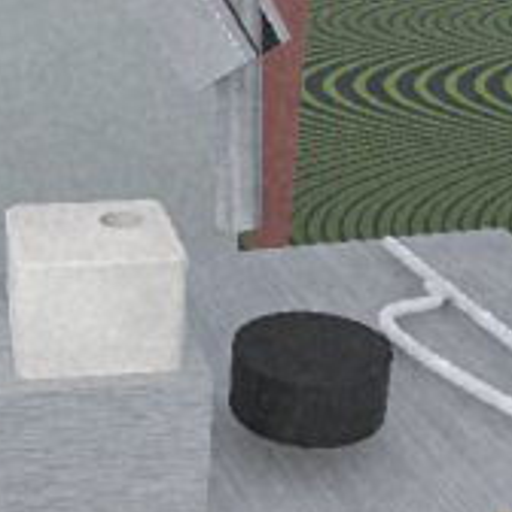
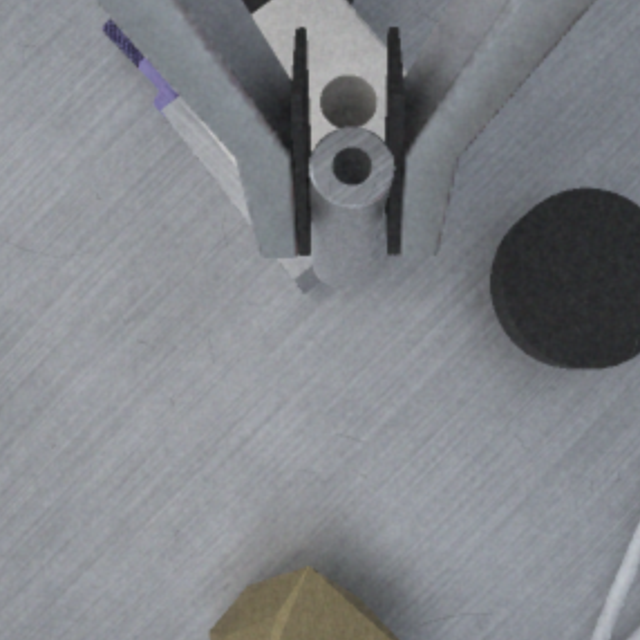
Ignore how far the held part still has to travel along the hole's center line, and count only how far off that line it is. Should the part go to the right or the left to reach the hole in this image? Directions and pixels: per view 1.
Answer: The left
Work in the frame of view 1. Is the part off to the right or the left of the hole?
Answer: It's off to the right.
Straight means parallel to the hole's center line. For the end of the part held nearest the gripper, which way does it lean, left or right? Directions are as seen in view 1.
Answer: left
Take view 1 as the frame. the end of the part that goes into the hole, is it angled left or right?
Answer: right
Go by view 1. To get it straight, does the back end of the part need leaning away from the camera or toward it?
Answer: Toward the camera
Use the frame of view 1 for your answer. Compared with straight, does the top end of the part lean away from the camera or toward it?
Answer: away
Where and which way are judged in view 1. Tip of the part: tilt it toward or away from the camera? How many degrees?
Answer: Away, 4°
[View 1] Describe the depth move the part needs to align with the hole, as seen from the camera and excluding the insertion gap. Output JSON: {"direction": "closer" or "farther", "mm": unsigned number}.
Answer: {"direction": "farther", "mm": 16.7}
